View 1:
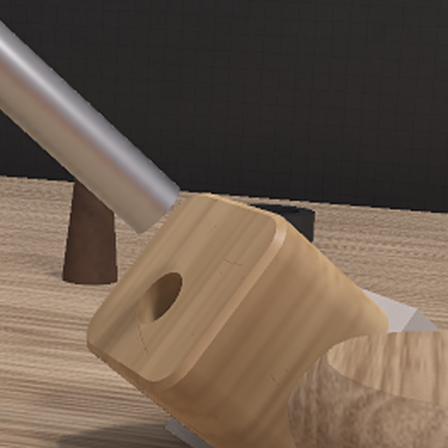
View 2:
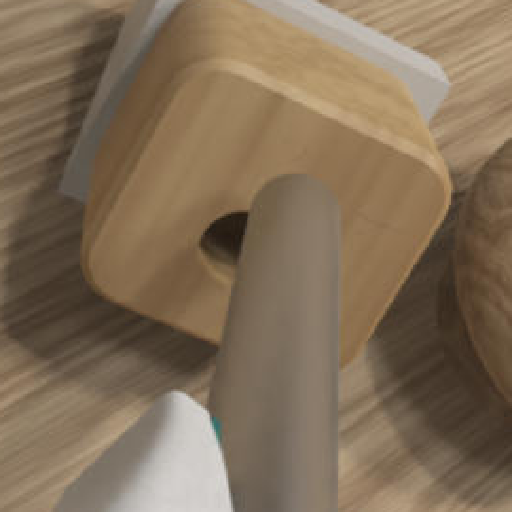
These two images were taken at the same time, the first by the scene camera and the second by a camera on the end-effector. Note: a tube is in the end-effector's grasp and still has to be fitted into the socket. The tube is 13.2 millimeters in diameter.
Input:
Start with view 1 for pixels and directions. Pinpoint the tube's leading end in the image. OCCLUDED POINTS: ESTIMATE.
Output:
[158, 210]
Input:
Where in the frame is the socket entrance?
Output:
[158, 298]
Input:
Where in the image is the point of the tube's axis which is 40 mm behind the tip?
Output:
[17, 81]
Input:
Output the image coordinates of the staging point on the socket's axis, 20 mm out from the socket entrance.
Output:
[92, 242]
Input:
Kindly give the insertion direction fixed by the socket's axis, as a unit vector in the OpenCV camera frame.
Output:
[0.67, 0.61, 0.42]
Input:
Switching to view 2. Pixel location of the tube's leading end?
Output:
[295, 217]
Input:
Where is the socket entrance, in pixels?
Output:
[241, 250]
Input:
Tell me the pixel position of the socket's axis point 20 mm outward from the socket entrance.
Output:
[249, 321]
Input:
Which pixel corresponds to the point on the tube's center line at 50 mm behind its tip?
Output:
[275, 387]
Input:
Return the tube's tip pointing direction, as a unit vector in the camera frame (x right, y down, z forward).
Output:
[0.03, -0.18, 0.98]
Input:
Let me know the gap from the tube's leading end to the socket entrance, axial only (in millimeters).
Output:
13 mm
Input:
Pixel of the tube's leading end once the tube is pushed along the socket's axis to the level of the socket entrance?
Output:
[287, 178]
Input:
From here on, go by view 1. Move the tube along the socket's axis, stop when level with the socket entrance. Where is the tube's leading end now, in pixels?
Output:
[199, 246]
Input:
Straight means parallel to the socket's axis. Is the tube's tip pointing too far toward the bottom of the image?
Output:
Yes
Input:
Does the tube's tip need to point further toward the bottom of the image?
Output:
No
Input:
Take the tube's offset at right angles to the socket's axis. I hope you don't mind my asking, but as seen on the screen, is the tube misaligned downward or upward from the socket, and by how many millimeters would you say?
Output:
Upward, 14 mm
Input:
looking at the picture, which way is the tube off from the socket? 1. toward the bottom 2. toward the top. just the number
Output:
2
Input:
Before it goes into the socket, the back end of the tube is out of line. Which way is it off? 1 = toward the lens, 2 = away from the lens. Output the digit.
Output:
2
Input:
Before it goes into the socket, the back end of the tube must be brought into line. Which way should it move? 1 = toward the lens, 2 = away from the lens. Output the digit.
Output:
1
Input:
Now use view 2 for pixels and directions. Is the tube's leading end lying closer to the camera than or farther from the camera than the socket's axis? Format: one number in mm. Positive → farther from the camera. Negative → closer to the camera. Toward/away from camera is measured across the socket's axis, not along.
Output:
-11
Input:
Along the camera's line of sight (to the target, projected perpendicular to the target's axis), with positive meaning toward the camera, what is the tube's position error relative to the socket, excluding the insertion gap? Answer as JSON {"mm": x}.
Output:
{"mm": 11}
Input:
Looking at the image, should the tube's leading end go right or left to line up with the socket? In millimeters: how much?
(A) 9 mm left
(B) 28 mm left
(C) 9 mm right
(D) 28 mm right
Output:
A
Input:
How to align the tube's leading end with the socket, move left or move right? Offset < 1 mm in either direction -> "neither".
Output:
left
